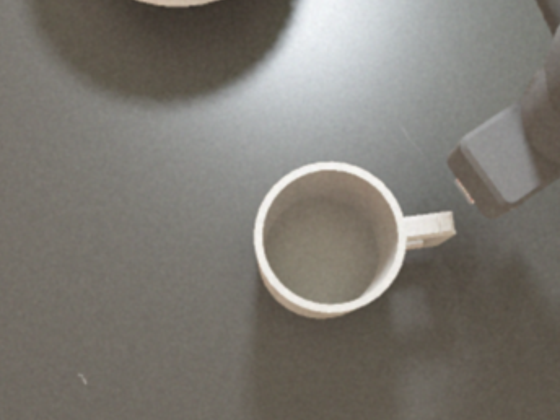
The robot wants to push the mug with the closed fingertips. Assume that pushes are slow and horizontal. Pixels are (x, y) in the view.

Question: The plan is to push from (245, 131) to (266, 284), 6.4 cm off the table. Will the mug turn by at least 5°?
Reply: Yes
